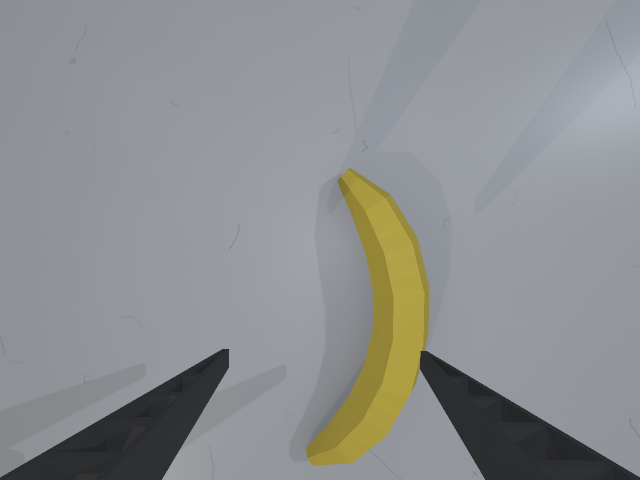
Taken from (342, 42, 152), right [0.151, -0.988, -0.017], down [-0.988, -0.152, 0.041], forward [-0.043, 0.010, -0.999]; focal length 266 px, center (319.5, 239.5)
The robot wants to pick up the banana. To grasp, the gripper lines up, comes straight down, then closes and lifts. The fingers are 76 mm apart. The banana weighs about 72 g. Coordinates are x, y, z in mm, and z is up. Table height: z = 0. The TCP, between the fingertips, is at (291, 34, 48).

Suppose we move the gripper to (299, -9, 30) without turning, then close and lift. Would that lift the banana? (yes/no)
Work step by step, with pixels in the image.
Open fingertips: (337, 337) and (502, 339)
Their height above the table: 30 mm
Way in: clear.
Between the pads: nothing. They close 4 mm short of it.
Answer: no

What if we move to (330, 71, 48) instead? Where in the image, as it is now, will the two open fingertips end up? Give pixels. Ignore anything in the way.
(150, 248) and (343, 249)
